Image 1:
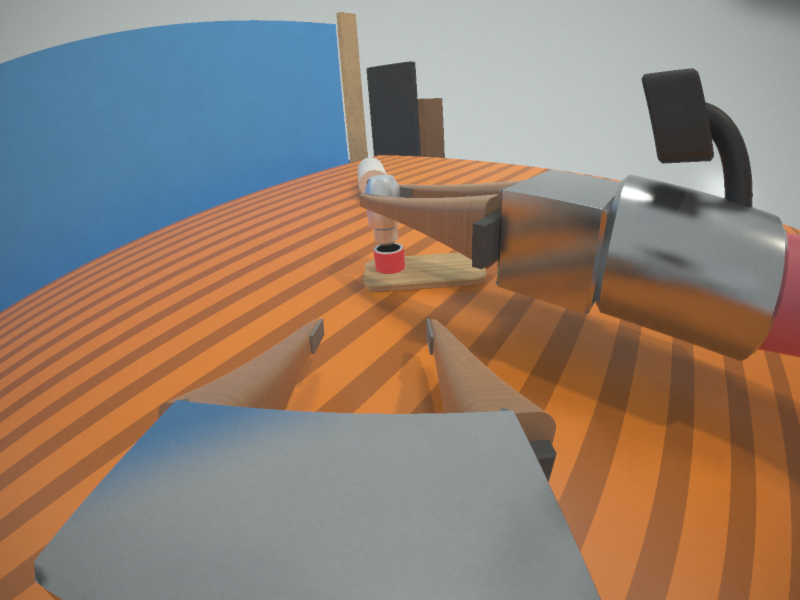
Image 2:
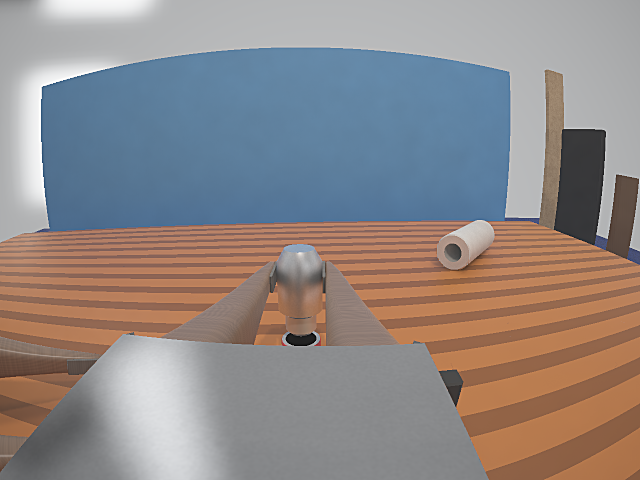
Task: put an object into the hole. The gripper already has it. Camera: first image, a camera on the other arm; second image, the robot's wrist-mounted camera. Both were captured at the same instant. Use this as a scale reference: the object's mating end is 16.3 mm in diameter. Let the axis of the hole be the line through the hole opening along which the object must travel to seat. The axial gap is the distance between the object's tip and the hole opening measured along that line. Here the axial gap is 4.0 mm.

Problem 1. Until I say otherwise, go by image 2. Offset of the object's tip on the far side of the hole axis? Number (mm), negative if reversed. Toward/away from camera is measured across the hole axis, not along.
1
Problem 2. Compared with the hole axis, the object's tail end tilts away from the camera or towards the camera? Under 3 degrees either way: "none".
none
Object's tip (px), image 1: (386, 242)
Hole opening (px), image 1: (388, 248)
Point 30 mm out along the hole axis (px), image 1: (384, 206)
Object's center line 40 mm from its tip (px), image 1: (381, 186)
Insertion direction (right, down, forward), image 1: [0.07, 0.86, 0.50]
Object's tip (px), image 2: (301, 330)
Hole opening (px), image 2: (301, 338)
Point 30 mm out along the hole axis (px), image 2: (299, 287)
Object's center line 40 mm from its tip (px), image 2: (299, 260)
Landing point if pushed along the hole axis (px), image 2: (301, 337)
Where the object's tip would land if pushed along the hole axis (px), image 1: (387, 247)
